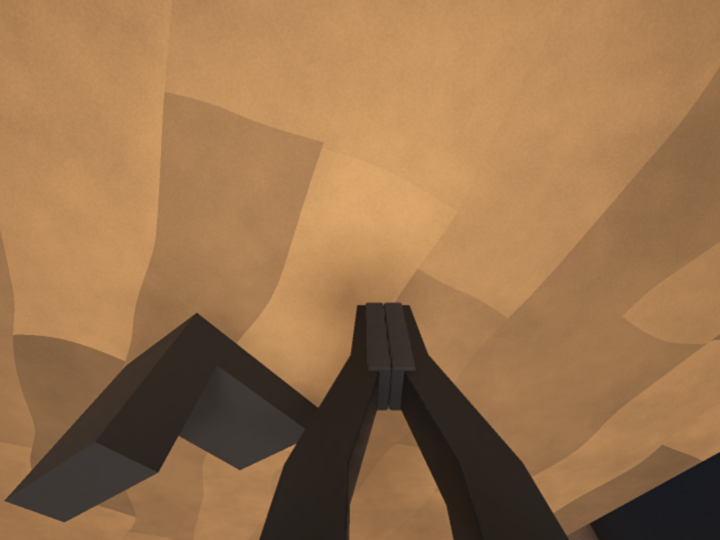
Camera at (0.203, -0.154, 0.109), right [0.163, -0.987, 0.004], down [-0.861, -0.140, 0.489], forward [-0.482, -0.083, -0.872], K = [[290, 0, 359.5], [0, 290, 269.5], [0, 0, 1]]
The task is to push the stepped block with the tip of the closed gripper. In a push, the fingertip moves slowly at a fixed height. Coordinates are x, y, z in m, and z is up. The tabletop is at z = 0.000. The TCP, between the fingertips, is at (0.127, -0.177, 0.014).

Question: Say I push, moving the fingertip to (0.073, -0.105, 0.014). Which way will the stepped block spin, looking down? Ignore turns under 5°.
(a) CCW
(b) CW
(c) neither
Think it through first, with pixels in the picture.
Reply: The push goes from (382, 321) to (215, 387).
In the picture, it goes mostly left.
The center of mass is at (189, 408). Projected to the push's height, it's at (196, 396).
The push's line passes through the center of mass.
Pushing left, through the center of mass, slides it with almost no turn.
Answer: c

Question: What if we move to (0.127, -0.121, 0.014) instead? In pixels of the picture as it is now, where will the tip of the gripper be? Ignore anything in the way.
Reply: (247, 304)
